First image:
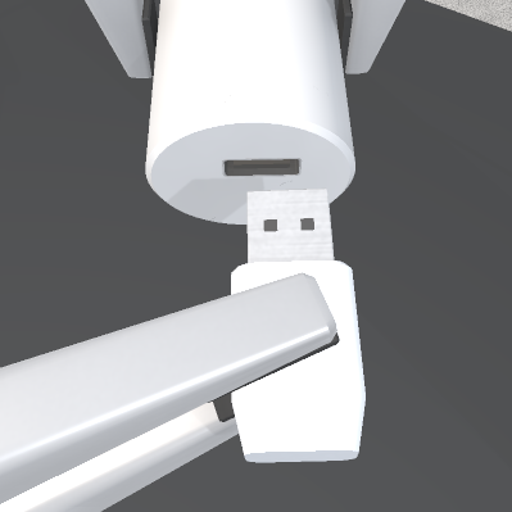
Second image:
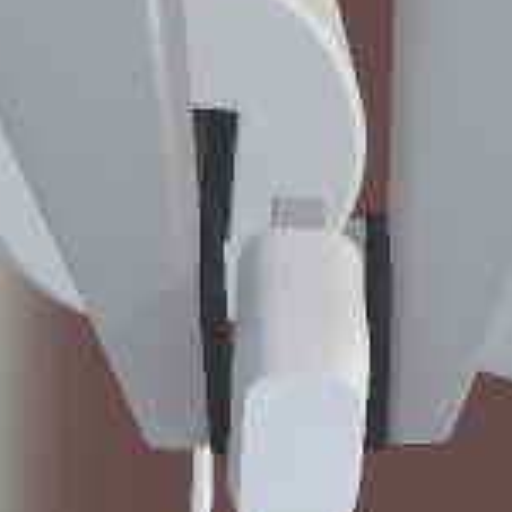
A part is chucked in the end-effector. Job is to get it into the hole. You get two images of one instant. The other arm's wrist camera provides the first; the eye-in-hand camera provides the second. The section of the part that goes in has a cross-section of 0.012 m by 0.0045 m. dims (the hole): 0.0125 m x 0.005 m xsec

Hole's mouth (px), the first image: (261, 167)
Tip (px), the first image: (287, 195)
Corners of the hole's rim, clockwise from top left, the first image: (223, 160), (299, 158), (298, 174), (225, 176)
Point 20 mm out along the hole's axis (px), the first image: (265, 283)
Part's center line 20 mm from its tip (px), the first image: (294, 332)
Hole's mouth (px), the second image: (205, 176)
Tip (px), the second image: (294, 261)
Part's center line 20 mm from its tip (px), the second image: (296, 367)
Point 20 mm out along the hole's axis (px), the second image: (207, 267)
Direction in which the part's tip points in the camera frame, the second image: [0.00, -0.47, 0.88]
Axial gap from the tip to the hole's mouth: 0.010 m
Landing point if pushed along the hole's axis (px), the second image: (289, 217)
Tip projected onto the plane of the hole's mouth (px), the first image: (283, 141)
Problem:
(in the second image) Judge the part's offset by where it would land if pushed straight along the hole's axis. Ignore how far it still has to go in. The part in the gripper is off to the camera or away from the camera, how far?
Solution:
Away from the camera, 5 mm.
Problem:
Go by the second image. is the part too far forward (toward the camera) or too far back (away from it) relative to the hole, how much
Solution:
too far back, 5 mm
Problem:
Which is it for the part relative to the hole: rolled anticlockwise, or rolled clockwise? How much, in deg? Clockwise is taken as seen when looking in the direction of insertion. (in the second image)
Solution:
2° anticlockwise
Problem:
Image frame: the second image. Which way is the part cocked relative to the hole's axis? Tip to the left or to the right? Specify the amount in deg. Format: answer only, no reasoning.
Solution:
2° right
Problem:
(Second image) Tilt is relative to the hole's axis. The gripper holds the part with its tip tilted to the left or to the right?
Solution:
The tip is tilted to the right.
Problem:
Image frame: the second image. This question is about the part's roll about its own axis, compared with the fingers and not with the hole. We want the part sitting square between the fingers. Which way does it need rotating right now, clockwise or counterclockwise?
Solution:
It needs rotating counterclockwise, by 4°.
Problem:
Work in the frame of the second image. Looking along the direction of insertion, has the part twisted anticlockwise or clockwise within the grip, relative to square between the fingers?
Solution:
clockwise
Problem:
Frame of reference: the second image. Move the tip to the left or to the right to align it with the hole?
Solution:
Left
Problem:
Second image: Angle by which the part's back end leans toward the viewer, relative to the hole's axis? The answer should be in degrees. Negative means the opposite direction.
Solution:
0
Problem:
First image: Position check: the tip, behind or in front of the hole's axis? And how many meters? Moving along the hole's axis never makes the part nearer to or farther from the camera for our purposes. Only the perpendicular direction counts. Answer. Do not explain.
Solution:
0.008 m in front
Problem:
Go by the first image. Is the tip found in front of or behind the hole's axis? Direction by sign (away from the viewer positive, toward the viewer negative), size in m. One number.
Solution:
-0.008
